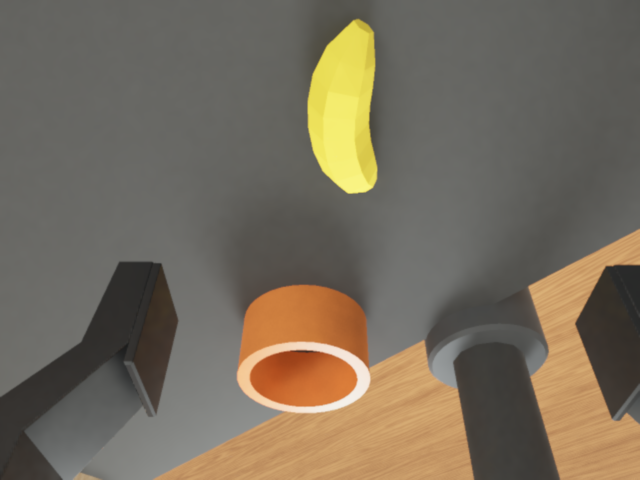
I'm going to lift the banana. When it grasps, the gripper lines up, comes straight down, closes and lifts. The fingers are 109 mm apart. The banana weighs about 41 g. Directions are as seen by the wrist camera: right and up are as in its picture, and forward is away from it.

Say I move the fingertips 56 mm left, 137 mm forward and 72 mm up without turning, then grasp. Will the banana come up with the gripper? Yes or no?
No

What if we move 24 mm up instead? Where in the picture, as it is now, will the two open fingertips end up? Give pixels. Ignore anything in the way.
(170, 200) and (588, 202)

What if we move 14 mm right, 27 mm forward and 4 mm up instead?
(239, 272) and (592, 274)
